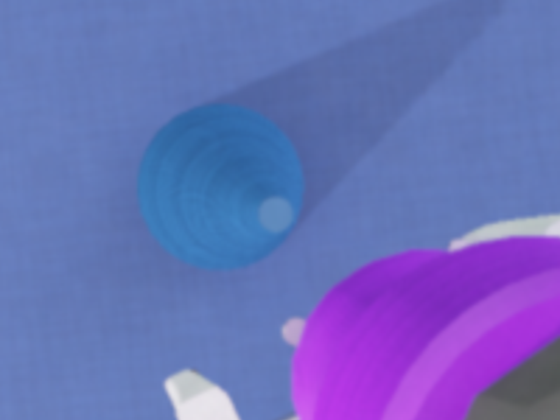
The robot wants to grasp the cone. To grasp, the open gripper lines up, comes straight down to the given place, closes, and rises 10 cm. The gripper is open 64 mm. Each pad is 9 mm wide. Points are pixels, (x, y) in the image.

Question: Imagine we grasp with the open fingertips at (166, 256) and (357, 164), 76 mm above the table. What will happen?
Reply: It's held firmly, and lifts cleanly.
